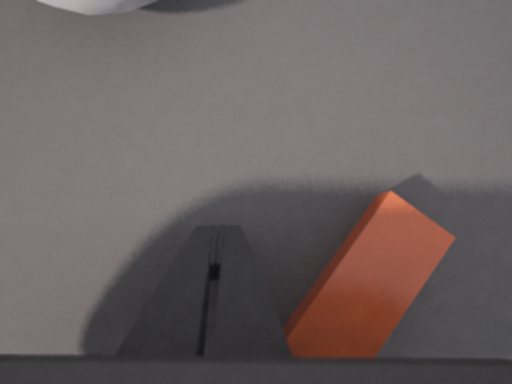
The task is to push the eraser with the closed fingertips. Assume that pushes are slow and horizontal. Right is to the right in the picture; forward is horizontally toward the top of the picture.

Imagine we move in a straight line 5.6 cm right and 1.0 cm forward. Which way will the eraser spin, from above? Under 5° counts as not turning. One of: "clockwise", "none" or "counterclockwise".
clockwise

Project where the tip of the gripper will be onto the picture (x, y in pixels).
[401, 199]

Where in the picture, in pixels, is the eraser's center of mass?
[361, 291]

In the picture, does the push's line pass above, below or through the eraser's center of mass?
Above it
